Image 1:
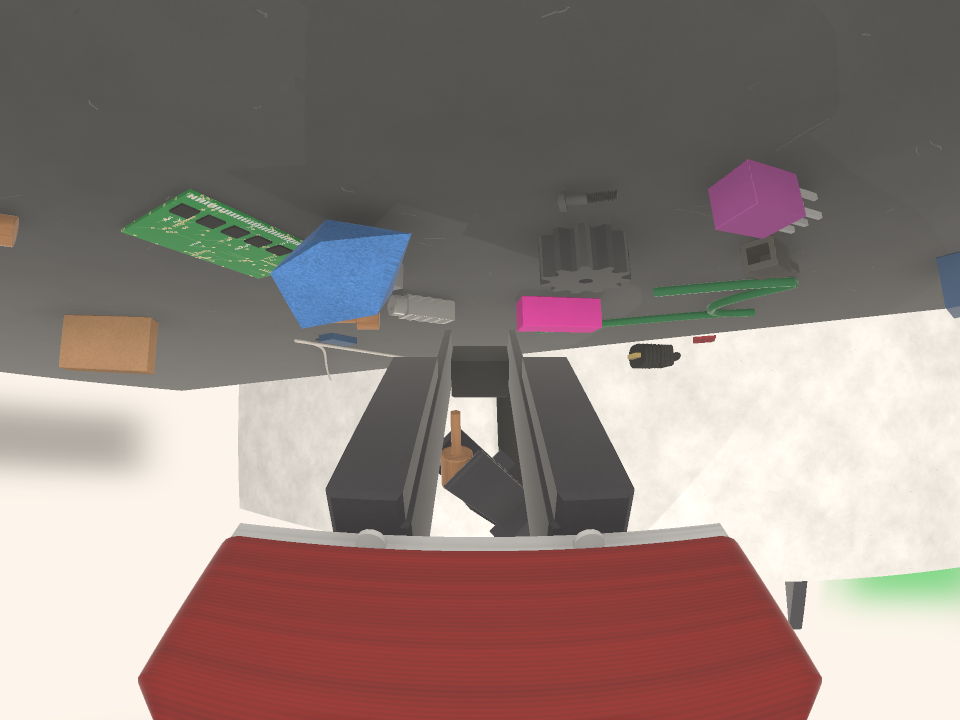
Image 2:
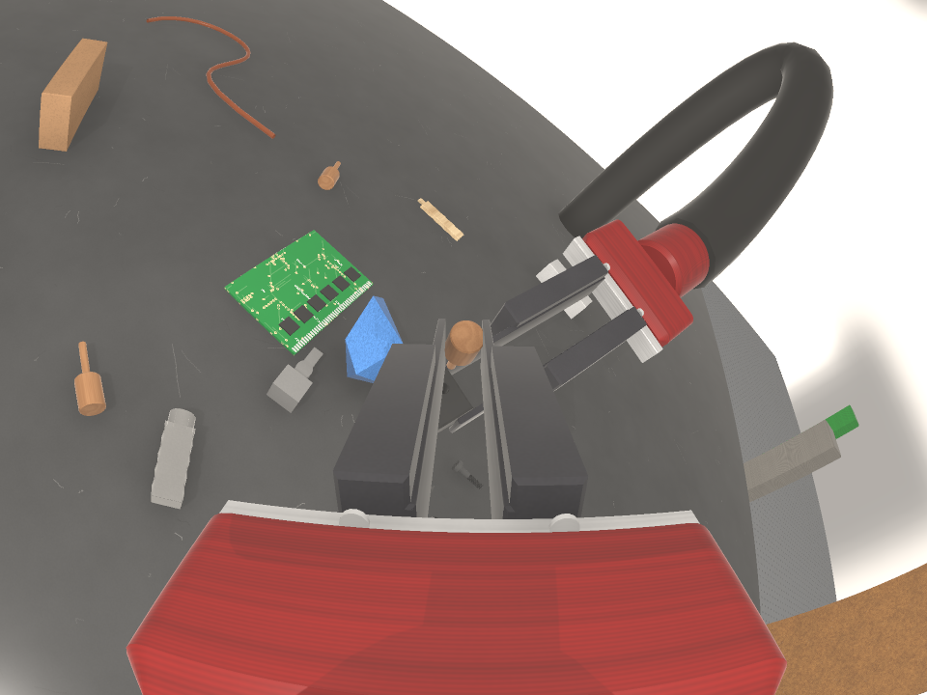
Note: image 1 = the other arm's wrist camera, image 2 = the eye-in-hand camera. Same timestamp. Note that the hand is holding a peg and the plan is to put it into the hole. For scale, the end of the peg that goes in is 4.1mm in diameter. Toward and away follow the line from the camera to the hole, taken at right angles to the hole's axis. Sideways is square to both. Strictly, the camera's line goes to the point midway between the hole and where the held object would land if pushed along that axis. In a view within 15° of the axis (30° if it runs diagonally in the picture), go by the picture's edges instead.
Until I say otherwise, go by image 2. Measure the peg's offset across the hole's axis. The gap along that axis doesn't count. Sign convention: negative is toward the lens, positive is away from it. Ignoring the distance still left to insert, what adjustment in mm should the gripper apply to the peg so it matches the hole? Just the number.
-9.2
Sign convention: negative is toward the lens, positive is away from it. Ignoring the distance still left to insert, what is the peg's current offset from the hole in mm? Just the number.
9.2
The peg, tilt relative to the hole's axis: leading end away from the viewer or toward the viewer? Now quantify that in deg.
away, 1°
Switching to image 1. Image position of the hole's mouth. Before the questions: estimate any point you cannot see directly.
(470, 391)
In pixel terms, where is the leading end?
(455, 412)
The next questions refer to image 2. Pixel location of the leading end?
(451, 365)
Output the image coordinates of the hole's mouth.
(442, 387)
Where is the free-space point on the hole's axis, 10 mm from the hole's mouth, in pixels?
(447, 381)
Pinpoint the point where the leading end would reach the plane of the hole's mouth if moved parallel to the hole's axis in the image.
(448, 369)
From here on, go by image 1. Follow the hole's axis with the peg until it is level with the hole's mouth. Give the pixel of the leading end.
(455, 398)
